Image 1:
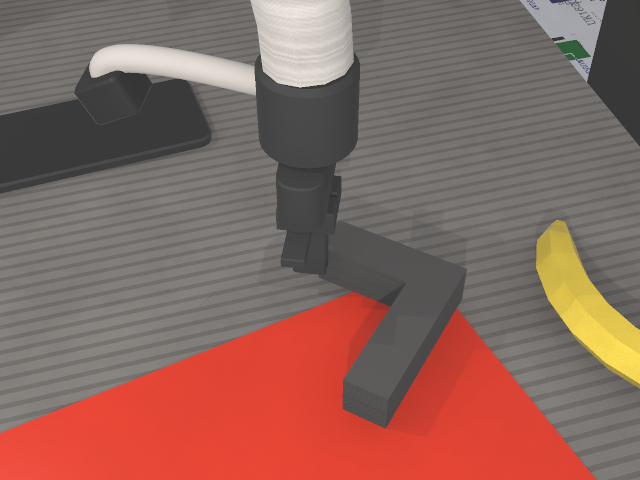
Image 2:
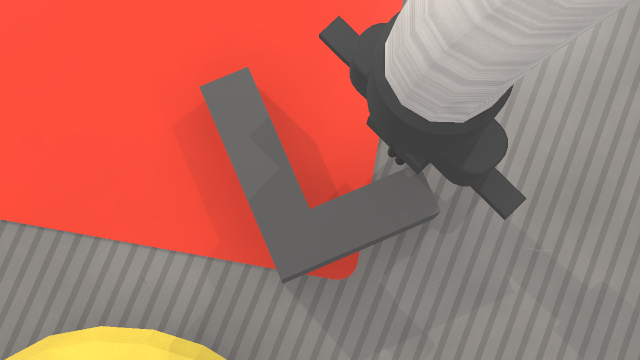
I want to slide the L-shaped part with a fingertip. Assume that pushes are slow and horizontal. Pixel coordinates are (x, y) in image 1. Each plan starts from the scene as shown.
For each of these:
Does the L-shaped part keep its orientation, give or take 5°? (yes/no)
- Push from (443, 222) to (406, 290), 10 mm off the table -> yes
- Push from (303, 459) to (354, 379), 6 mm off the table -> yes
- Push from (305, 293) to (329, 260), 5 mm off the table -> no
